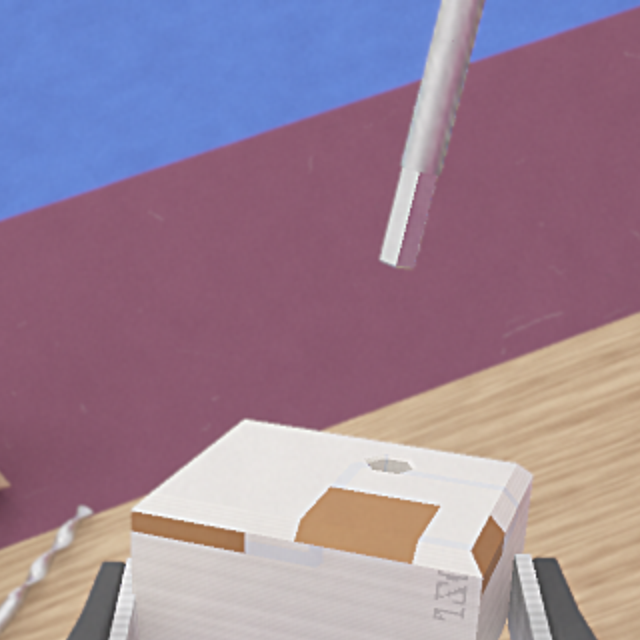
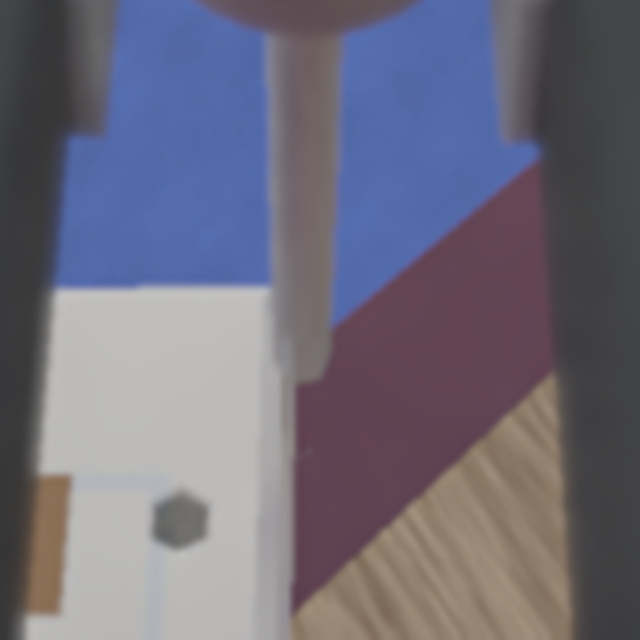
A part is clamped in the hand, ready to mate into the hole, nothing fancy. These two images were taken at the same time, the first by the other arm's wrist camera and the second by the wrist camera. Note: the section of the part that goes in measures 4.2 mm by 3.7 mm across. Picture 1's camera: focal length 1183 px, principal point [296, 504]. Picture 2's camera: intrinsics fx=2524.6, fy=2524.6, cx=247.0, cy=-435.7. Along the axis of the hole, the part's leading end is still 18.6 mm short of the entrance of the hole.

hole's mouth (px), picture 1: [390, 463]
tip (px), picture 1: [396, 264]
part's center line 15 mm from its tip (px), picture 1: [433, 120]
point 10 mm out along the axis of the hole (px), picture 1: [398, 371]
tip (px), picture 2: [301, 358]
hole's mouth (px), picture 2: [179, 520]
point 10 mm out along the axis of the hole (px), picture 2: [167, 461]
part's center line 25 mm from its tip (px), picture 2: [303, 231]
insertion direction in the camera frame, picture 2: [0.07, 0.71, 0.70]
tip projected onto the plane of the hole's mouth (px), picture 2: [315, 473]
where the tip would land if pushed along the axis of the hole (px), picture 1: [384, 428]

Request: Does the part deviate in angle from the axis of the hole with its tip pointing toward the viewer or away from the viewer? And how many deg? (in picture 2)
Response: away, 10 degrees

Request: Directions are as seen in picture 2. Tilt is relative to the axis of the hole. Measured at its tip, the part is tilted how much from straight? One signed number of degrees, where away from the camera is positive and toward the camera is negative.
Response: +10°

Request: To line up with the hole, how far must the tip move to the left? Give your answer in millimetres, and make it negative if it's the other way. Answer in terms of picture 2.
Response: 11.0

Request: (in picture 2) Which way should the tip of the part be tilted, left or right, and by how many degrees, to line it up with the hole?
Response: Right, 2 degrees

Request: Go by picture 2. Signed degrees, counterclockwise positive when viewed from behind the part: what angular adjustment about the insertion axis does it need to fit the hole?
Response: +19

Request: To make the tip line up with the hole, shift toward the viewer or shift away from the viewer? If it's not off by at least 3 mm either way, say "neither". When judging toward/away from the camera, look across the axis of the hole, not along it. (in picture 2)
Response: neither

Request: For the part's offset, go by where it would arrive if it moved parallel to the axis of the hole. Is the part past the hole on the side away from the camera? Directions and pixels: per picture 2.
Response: Yes

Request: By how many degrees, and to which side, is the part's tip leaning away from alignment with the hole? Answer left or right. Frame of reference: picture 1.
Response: 10 degrees, left

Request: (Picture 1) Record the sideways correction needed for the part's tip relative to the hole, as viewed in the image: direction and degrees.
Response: Right, 10°
